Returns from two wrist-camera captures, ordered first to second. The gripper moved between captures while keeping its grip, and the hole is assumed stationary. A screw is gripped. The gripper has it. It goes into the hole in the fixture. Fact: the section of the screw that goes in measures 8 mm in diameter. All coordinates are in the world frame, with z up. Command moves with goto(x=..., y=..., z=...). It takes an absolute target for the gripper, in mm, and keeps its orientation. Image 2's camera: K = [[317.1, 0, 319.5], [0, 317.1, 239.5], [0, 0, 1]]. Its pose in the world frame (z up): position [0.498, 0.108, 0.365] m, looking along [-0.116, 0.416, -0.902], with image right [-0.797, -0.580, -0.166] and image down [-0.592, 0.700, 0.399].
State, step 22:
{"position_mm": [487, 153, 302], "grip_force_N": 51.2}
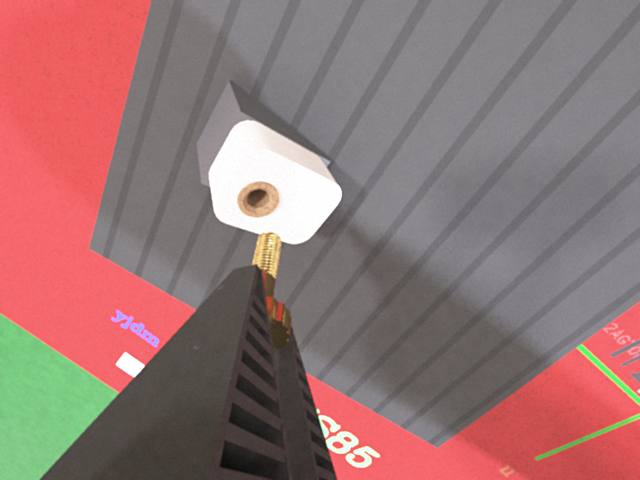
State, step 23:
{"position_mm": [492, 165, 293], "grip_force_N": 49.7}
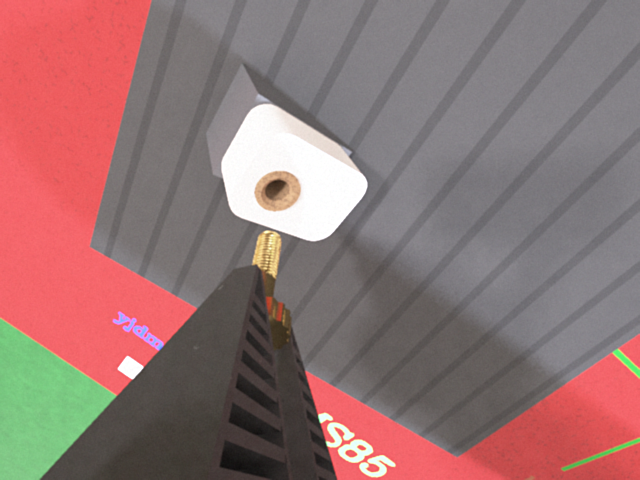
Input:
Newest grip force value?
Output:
49.7 N

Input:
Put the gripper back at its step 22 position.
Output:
goto(x=487, y=153, z=302)

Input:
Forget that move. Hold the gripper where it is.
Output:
goto(x=492, y=165, z=293)
